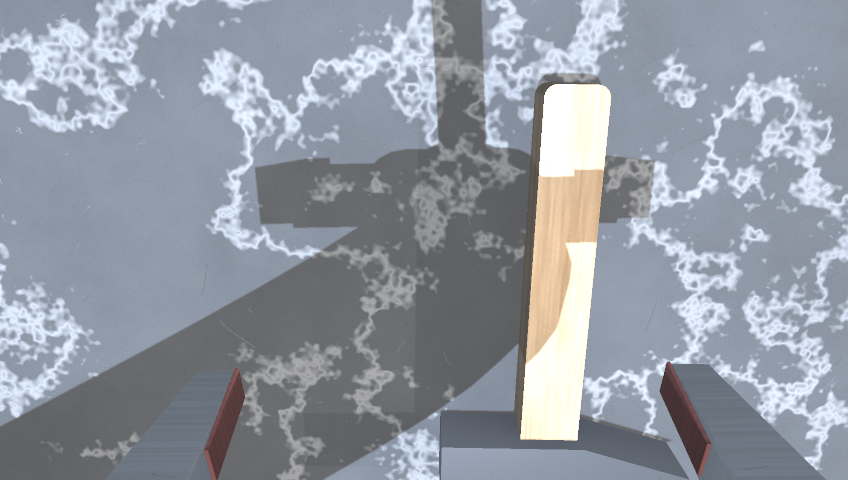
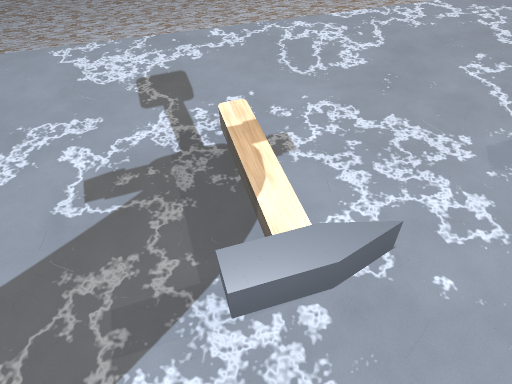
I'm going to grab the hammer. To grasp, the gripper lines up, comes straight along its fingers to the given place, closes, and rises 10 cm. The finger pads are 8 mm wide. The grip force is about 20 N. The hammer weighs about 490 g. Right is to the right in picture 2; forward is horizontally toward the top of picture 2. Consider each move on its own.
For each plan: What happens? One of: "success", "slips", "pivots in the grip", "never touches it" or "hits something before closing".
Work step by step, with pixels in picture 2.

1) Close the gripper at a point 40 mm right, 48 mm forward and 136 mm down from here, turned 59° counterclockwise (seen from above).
Open fingertips: [230, 165] and [254, 104]
Their height above the table: 1 mm
Way in: a finger hits the hammer at [240, 148].
Answer: hits something before closing

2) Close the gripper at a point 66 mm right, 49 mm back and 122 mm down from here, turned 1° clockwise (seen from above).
Open fingertips: [215, 226] and [342, 193]
Their height above the table: 15 mm
Way in: clear.
The fingers overlap it by 6 mm from their tips.
Width at the pads: 23 mm
Once gripped, the pads press on it head-on.
Weight: about 490 g
Center of mass: [293, 253]
The pads can hold that.
Answer: success
